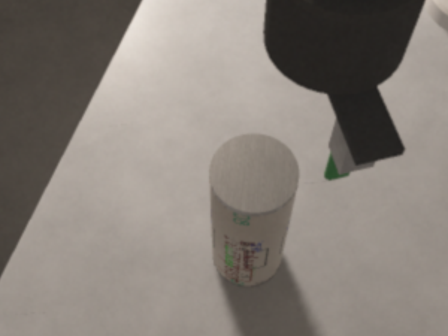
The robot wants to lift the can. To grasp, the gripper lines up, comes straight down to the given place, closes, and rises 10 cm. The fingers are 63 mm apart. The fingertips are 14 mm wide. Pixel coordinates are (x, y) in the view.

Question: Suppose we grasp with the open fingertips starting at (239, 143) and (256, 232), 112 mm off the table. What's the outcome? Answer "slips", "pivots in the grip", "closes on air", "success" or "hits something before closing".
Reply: success
